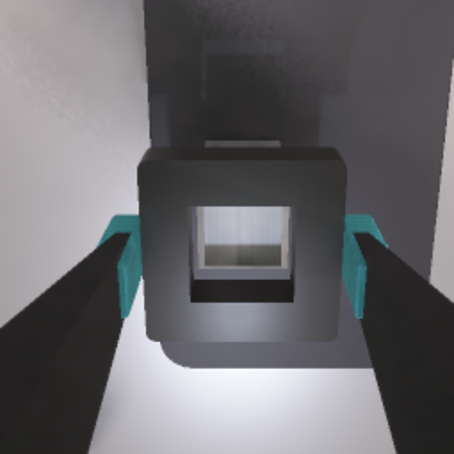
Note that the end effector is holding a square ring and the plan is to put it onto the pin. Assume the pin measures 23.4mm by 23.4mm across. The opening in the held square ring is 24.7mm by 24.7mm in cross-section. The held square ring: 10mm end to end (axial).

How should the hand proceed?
It's lined up and straight, so push it straight on.
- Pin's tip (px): [243, 231]
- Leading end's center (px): [242, 235]
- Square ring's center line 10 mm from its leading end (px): [242, 255]
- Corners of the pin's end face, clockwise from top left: [203, 195], [282, 195], [281, 266], [205, 266]
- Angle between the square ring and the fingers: 0°
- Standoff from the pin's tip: 2.8 mm
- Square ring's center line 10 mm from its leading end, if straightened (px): [242, 255]
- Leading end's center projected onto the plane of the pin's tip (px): [242, 230]
